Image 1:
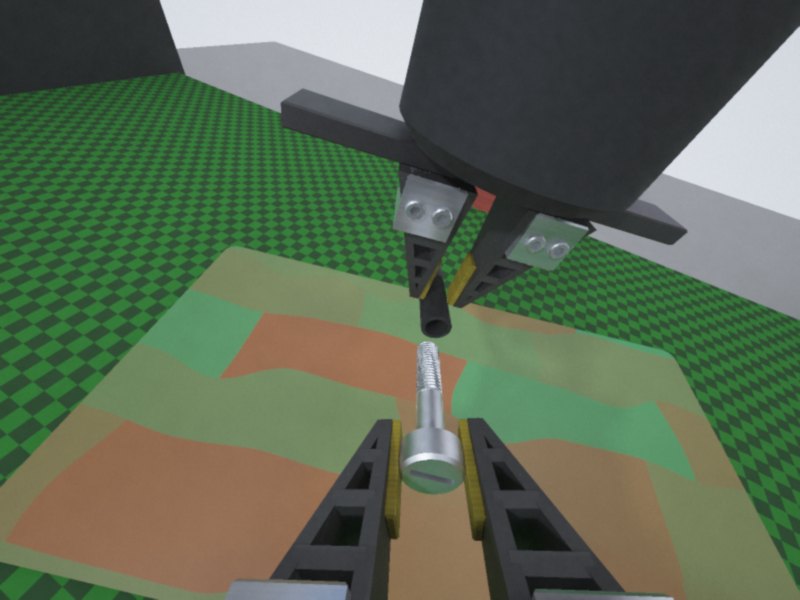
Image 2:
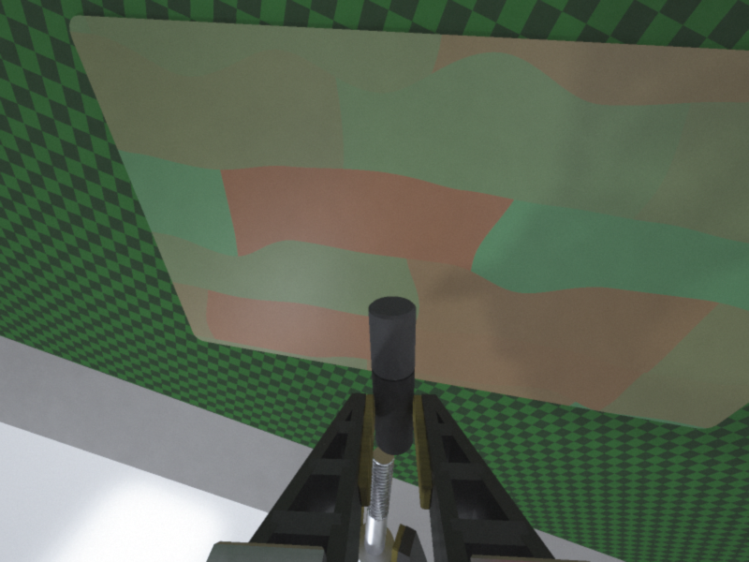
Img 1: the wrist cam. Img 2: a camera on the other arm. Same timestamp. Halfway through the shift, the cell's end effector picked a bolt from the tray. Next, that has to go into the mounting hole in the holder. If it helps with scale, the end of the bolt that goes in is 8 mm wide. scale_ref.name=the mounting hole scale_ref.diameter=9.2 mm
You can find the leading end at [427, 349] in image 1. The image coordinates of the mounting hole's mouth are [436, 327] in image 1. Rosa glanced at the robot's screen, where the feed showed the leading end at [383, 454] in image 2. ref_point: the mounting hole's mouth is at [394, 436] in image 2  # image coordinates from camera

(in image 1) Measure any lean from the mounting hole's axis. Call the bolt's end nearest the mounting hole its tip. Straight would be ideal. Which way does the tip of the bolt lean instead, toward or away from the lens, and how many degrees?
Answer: Away from the lens, 12.5°
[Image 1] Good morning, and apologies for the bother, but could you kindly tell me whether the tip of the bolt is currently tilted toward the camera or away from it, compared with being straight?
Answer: Away
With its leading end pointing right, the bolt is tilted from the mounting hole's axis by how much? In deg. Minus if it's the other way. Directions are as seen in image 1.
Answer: 1.3
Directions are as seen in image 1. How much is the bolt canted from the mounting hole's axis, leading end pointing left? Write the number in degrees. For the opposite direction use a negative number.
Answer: -1.3
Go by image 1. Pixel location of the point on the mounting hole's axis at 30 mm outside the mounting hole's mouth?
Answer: [444, 396]
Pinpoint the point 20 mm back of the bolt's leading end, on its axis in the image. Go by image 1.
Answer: [429, 390]
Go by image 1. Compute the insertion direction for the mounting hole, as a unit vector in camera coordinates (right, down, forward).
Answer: [0.01, -0.65, 0.76]
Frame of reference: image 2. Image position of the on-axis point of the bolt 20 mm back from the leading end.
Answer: [378, 502]
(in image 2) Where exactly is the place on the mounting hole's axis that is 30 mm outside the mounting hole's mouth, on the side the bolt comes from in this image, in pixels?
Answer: [395, 494]
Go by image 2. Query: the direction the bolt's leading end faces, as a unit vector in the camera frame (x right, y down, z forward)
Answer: [0.08, -0.98, -0.19]
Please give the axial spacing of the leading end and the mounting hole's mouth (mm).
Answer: 10.9
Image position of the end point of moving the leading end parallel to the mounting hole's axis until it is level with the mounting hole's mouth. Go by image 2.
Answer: [382, 432]
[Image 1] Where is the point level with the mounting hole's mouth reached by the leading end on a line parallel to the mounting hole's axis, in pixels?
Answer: [426, 328]
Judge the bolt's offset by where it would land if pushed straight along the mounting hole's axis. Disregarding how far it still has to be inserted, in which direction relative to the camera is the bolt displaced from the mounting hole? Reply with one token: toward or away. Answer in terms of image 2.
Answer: away
